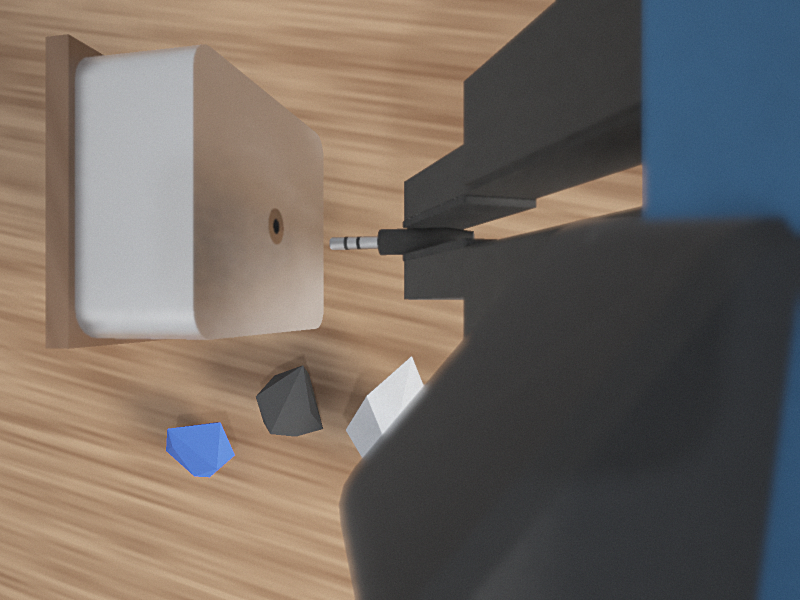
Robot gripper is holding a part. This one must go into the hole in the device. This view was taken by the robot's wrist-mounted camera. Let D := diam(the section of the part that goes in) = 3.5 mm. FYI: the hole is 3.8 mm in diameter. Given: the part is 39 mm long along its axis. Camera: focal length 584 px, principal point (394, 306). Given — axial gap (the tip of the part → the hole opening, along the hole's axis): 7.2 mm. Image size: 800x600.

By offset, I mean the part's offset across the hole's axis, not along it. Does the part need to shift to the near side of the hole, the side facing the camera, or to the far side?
near
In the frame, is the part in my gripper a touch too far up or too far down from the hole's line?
down
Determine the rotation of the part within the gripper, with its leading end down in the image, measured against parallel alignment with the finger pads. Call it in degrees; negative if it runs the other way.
0.0
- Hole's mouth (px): (276, 226)
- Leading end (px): (330, 243)
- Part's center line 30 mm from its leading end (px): (440, 240)
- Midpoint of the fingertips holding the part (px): (431, 242)
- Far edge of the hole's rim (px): (279, 226)
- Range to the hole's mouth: 14.6 cm
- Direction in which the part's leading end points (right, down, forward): [-0.97, 0.00, 0.23]
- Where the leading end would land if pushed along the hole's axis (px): (305, 244)
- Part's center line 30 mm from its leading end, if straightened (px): (440, 240)
